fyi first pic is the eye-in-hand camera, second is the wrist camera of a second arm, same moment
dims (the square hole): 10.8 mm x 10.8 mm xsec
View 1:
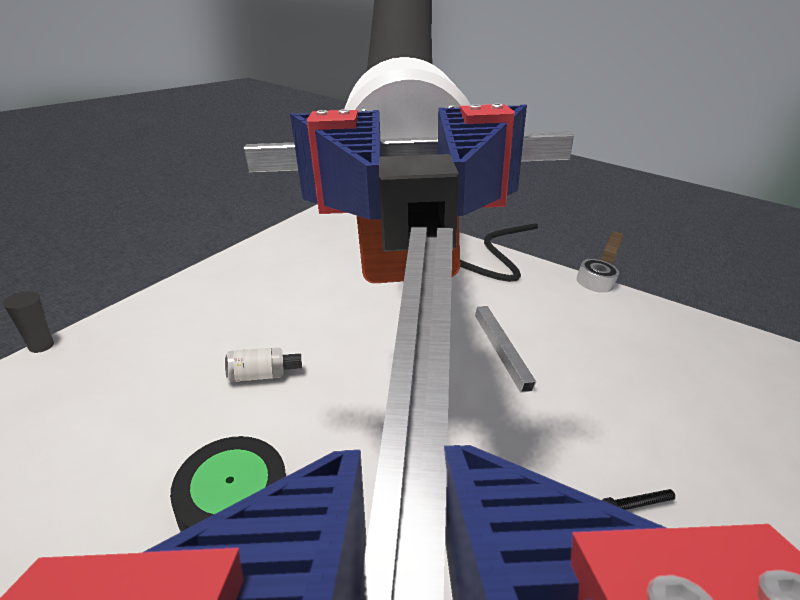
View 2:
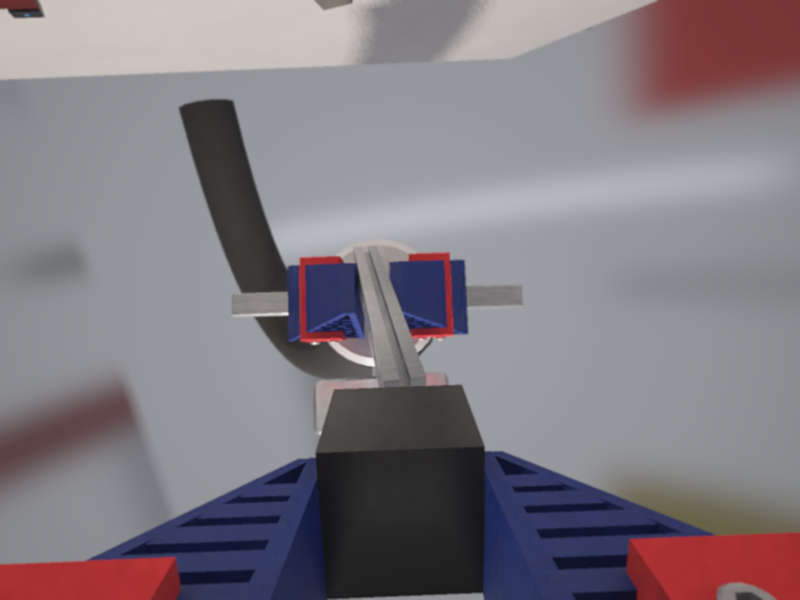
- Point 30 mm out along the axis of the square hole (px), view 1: [436, 267]
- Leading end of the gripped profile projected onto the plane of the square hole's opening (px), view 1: [424, 210]
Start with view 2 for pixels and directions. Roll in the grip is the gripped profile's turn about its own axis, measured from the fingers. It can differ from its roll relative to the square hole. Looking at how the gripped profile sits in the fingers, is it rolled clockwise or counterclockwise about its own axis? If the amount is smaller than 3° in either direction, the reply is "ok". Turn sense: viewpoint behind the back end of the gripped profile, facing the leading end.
ok
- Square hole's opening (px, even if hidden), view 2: [411, 436]
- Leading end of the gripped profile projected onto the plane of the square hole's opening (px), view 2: [409, 451]
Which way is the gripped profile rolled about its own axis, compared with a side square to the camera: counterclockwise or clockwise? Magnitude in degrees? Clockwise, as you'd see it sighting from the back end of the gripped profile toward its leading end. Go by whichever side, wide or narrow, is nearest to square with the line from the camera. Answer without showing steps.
13° counterclockwise
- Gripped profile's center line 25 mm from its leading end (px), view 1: [426, 314]
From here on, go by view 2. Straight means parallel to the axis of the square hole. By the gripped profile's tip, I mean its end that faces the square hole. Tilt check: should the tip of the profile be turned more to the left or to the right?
left
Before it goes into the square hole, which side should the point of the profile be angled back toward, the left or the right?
It should be angled back toward the left.
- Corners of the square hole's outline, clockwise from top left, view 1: [407, 202], [445, 201], [444, 235], [408, 237]
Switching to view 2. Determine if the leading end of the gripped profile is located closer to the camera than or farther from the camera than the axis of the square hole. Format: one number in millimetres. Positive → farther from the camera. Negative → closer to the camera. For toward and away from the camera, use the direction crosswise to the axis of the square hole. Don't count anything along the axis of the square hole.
2.8
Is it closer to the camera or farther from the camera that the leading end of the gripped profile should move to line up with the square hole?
Closer
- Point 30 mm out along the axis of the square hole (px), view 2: [406, 374]
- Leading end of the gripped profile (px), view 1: [431, 244]
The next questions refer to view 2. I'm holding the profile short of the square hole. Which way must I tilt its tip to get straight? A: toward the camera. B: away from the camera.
A
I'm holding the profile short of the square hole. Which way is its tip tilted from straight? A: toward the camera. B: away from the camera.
B
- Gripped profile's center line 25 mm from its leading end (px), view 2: [390, 345]
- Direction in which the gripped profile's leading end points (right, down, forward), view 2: [0.15, 0.39, -0.91]
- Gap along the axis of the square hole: 23.3 mm
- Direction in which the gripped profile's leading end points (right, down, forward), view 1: [0.10, -0.68, 0.73]
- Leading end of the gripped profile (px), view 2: [405, 397]
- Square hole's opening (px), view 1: [426, 219]
